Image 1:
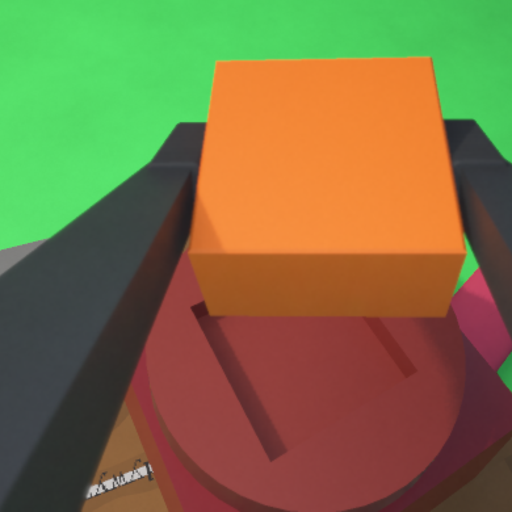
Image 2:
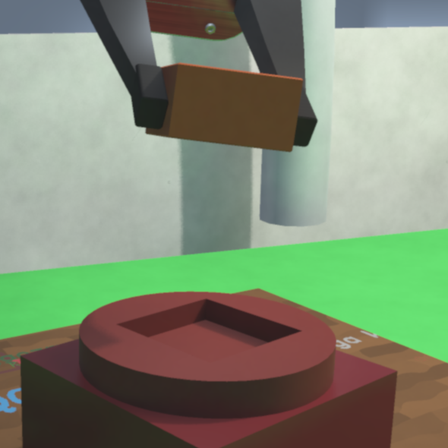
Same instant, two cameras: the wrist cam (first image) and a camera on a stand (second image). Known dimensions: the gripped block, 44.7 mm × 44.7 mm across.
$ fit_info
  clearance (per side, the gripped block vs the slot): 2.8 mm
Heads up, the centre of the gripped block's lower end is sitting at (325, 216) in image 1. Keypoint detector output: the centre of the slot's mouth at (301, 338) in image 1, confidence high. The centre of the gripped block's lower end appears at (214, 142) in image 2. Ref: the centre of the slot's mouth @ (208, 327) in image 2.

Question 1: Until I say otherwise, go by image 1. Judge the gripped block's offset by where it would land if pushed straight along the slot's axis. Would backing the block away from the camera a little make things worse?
No

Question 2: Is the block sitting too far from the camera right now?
No

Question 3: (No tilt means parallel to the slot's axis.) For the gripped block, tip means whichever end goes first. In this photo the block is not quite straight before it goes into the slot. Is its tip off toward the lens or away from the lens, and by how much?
Away from the lens, 7°

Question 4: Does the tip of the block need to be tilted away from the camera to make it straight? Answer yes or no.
no

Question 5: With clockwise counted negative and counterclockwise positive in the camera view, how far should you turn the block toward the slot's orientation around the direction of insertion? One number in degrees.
+32°

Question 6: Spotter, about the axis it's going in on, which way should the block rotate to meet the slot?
Counterclockwise

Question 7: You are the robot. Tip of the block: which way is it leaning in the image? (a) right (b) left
a

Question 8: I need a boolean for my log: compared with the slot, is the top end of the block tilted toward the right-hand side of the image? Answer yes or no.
no

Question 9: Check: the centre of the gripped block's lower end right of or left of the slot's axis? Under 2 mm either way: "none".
none
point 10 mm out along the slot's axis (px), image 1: (305, 321)
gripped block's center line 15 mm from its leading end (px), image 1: (324, 176)
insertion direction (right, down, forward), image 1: [-0.09, 0.73, 0.68]
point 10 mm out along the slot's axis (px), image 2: (208, 302)
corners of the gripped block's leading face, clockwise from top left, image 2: (146, 134), (252, 146), (290, 152), (169, 137)
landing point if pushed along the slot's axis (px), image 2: (208, 320)
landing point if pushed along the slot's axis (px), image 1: (293, 364)

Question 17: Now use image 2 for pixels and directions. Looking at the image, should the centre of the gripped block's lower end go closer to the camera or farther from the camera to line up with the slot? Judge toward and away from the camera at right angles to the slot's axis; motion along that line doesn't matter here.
closer
